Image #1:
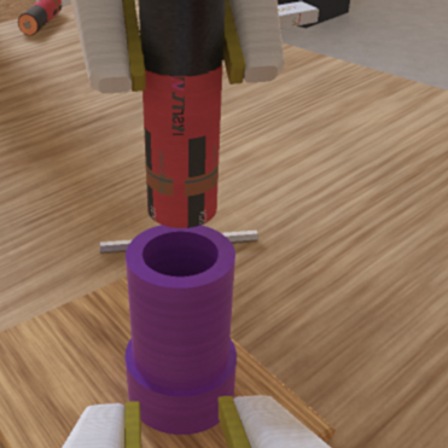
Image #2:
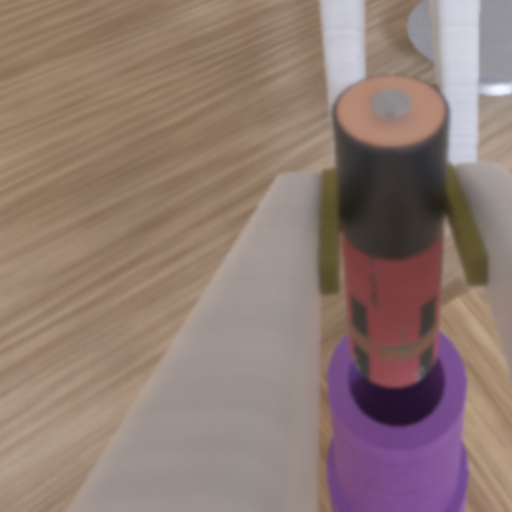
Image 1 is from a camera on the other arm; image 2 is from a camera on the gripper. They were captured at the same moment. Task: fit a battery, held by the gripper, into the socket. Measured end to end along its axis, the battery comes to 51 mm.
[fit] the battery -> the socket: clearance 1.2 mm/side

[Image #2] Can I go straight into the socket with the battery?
Yes. It's lined up and straight, so guide it straight in.
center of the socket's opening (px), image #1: x=180, y=253
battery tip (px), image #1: x=182, y=210
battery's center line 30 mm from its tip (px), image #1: x=181, y=64
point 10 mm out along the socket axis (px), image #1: x=180, y=214
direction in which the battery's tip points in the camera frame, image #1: [0.04, 0.77, 0.64]
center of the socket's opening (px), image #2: x=396, y=377
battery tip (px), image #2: x=393, y=345
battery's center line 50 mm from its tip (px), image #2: x=390, y=108
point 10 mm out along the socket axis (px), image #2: x=396, y=343
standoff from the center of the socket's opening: 11 mm
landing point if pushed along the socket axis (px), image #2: x=393, y=380
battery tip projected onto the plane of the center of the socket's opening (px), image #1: x=182, y=251
